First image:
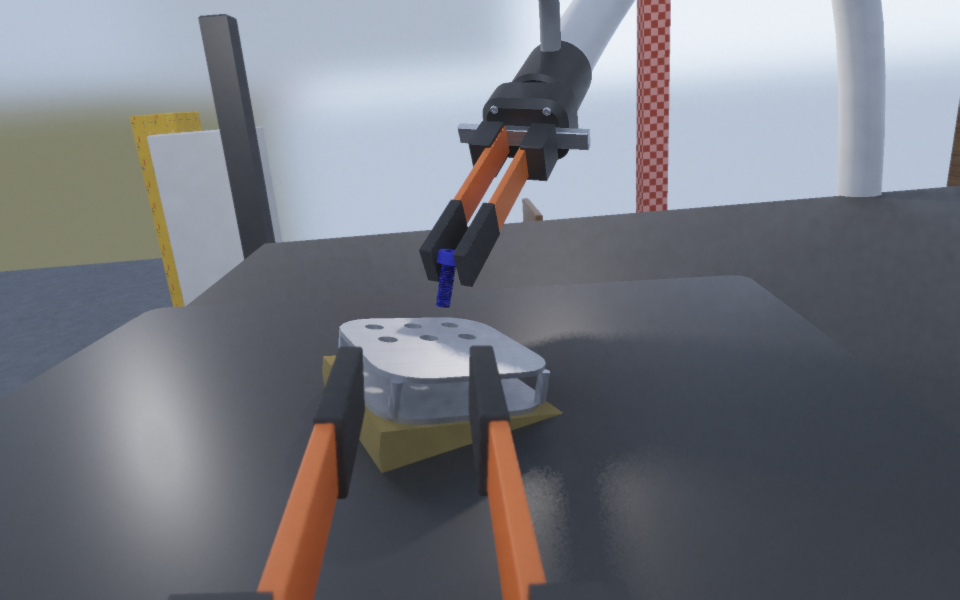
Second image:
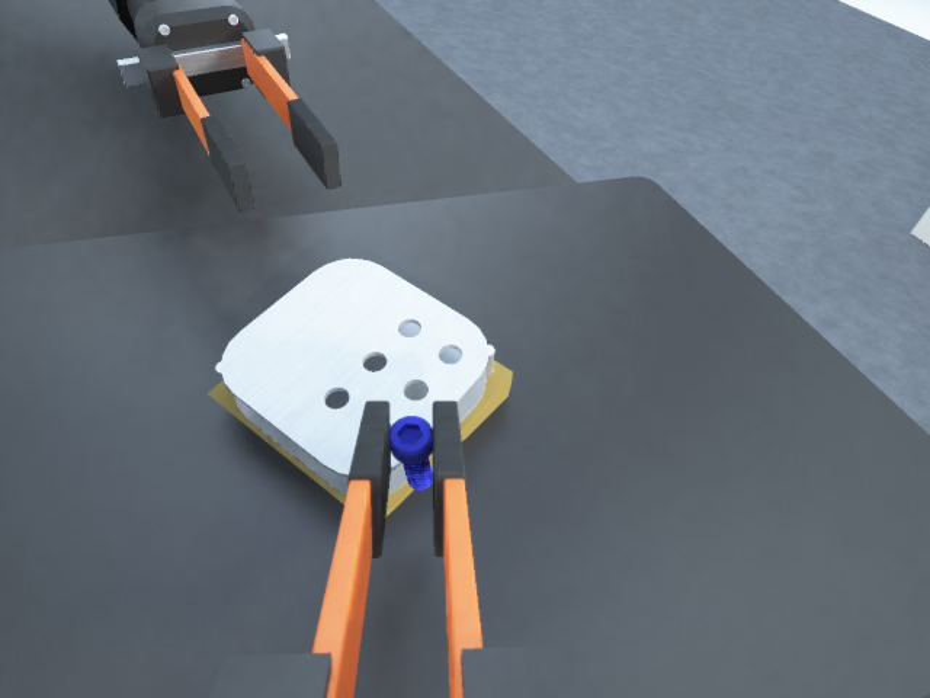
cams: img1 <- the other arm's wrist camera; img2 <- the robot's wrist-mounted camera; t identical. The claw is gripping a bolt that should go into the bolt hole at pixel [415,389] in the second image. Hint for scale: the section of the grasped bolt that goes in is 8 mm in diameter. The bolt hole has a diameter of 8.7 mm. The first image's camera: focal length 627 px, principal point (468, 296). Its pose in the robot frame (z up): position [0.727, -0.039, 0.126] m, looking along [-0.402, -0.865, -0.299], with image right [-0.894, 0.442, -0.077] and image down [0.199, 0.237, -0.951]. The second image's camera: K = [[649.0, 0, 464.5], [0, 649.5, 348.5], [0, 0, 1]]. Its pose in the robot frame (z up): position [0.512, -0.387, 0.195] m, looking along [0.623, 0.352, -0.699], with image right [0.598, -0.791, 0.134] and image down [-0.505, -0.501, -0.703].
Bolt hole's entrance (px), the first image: (413, 326)
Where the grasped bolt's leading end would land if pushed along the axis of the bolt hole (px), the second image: (420, 483)
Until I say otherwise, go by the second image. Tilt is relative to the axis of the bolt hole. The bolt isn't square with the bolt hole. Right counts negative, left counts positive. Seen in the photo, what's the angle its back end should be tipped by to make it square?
-2.7°
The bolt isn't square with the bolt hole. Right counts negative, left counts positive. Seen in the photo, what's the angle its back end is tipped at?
2.7°
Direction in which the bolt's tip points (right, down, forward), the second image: [0.04, 0.58, 0.81]
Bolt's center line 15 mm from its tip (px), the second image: (415, 457)
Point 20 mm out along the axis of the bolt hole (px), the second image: (412, 356)
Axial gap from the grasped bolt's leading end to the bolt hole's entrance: 3.4 mm
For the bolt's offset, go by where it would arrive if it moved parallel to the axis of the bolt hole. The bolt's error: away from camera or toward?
Toward the camera.
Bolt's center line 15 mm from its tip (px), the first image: (446, 278)
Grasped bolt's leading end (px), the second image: (420, 478)
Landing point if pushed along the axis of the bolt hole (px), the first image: (442, 312)
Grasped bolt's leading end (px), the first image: (442, 306)
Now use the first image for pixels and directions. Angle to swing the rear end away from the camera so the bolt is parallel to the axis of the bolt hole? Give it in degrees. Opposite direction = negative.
1.1
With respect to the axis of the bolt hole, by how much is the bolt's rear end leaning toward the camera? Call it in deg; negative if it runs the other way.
1.1
